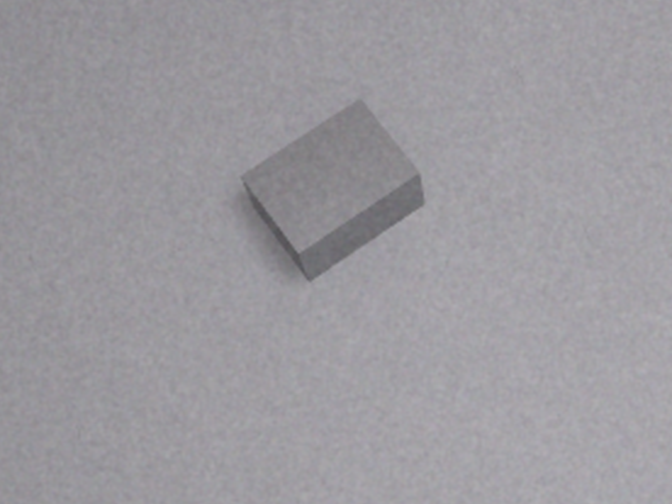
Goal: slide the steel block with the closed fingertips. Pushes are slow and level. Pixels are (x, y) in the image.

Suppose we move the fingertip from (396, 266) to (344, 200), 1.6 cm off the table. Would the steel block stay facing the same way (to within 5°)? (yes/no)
yes
